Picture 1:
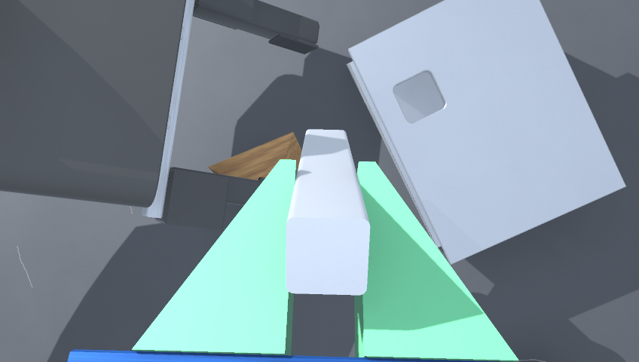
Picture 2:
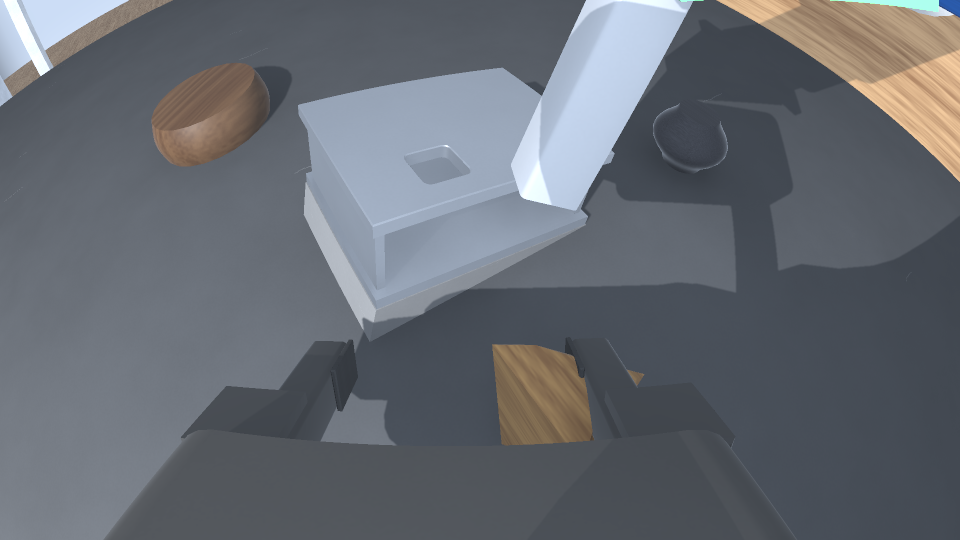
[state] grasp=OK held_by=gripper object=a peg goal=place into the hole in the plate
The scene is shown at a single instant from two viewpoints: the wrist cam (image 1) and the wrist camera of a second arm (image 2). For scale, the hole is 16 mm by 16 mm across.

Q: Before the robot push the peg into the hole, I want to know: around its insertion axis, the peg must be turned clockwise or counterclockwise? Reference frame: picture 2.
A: Counterclockwise
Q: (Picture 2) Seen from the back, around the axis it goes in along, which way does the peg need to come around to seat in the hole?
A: Counterclockwise
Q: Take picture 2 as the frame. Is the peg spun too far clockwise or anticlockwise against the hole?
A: clockwise
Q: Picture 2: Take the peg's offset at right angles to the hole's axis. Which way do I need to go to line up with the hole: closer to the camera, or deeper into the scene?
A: Deeper into the scene.
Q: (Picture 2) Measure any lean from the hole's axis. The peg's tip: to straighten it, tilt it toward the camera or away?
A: Away, by 7°.
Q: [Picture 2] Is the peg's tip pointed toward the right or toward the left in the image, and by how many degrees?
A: Toward the left, 10°
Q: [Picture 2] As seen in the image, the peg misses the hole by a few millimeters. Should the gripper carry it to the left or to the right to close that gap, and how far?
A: To the left, 28.1 mm
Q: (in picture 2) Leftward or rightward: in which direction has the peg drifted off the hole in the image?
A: Rightward
